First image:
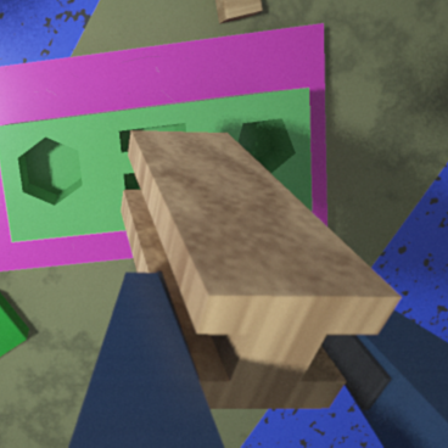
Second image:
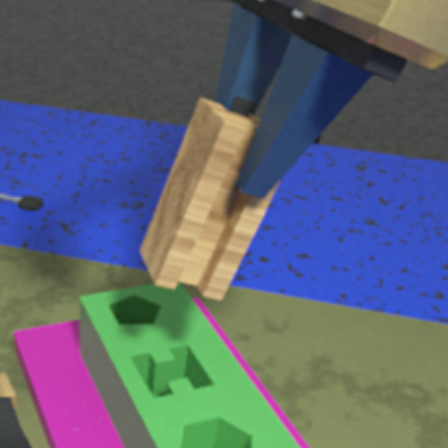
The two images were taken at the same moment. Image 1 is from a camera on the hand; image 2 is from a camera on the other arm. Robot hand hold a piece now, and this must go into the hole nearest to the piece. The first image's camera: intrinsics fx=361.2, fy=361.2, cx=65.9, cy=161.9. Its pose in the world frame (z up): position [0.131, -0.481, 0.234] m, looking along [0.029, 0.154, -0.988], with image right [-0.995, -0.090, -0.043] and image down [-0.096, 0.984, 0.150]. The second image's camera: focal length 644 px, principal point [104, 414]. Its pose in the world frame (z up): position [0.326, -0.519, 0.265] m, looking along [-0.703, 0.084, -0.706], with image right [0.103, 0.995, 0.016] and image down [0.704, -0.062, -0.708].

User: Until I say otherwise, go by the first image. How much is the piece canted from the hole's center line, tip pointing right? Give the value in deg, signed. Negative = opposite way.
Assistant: -4

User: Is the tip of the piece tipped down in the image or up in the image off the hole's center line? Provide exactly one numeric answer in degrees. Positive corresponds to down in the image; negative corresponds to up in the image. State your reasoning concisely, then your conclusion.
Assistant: Tip at [171, 174]
50 mm back along its center line: [241, 298]
If it were straight, that would be at [237, 223]
The difference has a component of 80.8 px down in the image
At about 4.95 px/mm, that's 80.8 / 4.95 = 16.3 mm
Its rear end leans asin(16.3 / 50) = 19° that way, so its tip points up in the image
Answer: -19

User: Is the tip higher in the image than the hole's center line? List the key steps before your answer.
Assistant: Tip at [171, 174], hole at [155, 159]
Gap along the axis ≈ 58.5 mm
Pushed straight in, it lands at [141, 151]
Its miss has a component of 7.6 px up in the image
Scale that way ≈ 2.06 px/mm
Offset = 7.6 / 2.06 = 3.7 mm
Answer: Yes

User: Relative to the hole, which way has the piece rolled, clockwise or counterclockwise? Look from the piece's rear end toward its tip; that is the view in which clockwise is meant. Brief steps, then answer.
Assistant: Across its tip, its midline runs from [125, 173] to [216, 174]
Matched to the hole, that would run from [125, 179] to [217, 168]
So it's rolled about 9° clockwise
Answer: Clockwise
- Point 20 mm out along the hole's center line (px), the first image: [164, 166]
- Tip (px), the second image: [179, 274]
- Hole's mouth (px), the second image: [171, 370]
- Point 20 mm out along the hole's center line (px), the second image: [175, 337]
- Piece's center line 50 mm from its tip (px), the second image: [232, 156]
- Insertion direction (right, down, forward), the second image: [-0.02, 0.71, 0.71]
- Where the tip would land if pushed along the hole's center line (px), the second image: [167, 380]
